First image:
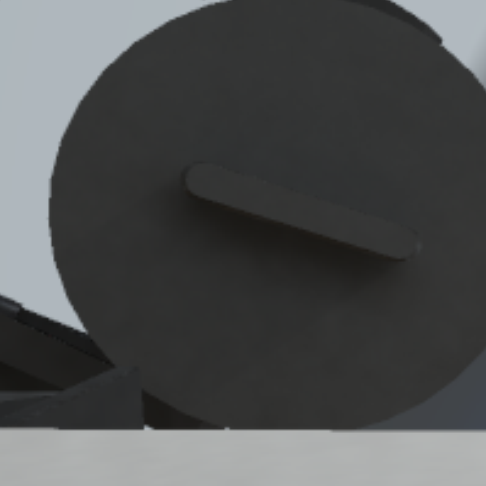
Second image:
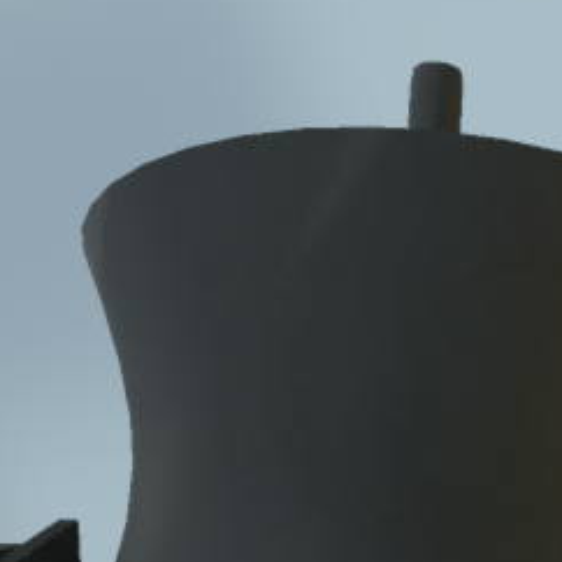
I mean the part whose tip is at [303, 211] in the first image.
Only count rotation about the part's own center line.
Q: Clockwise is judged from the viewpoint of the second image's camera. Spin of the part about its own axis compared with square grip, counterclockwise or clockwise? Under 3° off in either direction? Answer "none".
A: Clockwise
